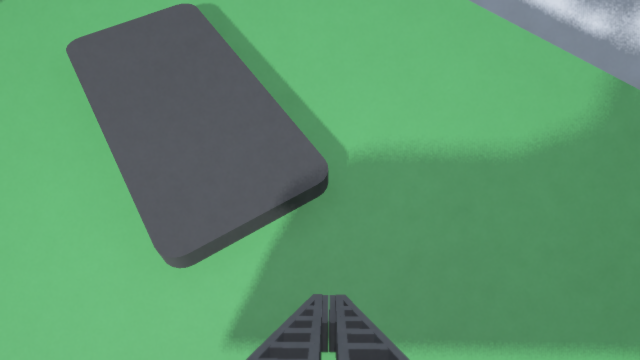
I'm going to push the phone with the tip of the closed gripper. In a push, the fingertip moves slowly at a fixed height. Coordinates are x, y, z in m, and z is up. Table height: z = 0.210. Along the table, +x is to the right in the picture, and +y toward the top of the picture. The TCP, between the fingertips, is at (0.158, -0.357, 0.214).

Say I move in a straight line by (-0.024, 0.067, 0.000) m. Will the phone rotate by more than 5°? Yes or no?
Yes

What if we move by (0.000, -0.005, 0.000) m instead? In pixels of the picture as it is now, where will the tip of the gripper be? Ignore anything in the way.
(329, 322)

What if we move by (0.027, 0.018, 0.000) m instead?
(404, 259)

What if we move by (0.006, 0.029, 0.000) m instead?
(343, 230)

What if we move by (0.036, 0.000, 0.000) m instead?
(436, 308)
